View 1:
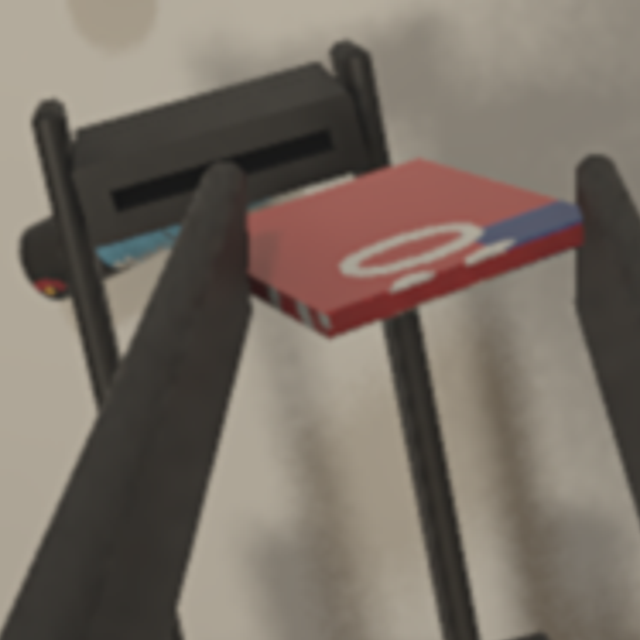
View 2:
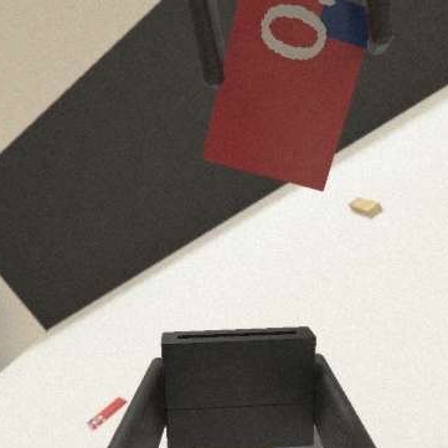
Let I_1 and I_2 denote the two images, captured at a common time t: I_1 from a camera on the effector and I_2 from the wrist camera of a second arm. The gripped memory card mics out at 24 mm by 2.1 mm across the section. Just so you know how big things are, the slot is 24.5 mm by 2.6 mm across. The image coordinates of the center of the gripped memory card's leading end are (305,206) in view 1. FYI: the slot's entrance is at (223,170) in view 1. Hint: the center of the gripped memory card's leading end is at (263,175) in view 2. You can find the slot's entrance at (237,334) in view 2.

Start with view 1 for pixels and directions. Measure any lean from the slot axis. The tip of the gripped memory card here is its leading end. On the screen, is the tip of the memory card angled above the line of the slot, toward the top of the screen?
No

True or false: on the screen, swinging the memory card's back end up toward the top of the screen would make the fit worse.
True

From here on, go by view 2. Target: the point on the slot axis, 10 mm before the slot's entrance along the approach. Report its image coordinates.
(236,286)

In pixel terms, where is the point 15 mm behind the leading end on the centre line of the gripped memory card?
(284,92)

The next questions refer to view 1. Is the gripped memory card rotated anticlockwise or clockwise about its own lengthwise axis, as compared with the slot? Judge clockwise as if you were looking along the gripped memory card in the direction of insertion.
Clockwise

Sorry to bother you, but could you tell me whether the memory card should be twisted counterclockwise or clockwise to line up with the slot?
Counterclockwise

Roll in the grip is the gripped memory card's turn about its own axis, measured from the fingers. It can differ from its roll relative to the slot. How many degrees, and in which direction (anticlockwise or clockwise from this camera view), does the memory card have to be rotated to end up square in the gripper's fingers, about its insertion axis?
12°, clockwise

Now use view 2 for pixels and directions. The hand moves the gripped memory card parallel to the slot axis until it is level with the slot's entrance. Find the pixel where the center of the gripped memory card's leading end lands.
(264,331)

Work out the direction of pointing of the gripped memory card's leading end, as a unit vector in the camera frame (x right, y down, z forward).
[-0.25, 0.92, 0.30]

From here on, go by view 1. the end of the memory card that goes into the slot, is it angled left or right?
left

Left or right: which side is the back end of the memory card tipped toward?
Right

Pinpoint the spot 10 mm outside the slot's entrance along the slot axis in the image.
(231,190)

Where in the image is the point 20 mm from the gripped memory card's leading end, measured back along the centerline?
(401,245)

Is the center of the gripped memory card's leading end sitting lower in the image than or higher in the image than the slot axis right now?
Higher

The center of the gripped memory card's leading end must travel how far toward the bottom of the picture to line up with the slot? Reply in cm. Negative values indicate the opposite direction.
0.29

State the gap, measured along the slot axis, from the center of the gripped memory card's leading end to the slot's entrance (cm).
3.09

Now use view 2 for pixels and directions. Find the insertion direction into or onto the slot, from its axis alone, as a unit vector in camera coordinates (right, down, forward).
[0.02, 0.95, 0.32]

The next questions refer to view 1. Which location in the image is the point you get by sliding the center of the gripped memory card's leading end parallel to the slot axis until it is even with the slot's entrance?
(269,141)

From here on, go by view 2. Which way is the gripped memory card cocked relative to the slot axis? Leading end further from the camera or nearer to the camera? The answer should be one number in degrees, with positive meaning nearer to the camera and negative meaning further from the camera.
1
